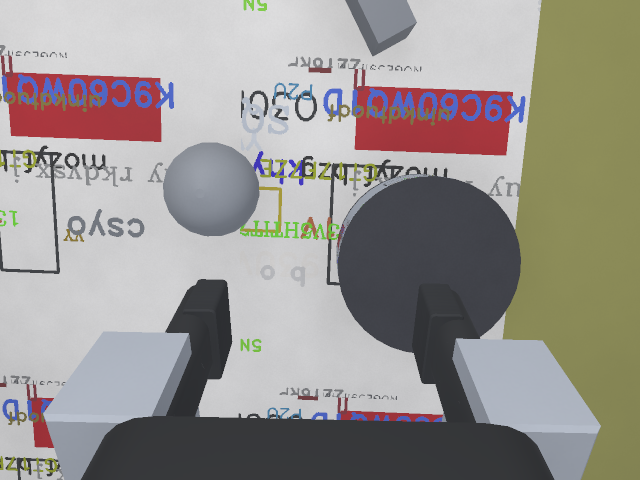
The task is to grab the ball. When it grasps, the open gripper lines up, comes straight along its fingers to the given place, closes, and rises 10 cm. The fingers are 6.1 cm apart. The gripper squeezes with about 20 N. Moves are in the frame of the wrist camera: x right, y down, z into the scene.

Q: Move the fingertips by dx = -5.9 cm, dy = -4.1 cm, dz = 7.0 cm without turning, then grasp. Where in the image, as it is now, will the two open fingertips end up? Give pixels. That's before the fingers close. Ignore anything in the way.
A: (136, 204) and (262, 206)

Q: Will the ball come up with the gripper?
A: Yes

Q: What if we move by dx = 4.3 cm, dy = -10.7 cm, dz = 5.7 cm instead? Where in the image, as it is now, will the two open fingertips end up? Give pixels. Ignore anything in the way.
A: (348, 58) and (482, 60)

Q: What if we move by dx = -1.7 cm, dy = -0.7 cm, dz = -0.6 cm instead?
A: (172, 293) and (365, 297)

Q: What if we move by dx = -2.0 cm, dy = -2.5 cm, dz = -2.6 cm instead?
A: (140, 237) and (362, 241)

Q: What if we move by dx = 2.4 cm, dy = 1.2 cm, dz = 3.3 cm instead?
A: (307, 328) and (459, 332)

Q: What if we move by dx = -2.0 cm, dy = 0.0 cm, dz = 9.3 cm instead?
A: (225, 285) and (340, 287)

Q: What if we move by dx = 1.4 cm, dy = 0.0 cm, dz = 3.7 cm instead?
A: (281, 298) and (430, 301)

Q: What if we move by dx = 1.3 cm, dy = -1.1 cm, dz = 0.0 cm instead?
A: (268, 280) and (453, 283)

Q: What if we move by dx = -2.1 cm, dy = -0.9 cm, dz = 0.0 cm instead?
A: (165, 285) and (350, 289)
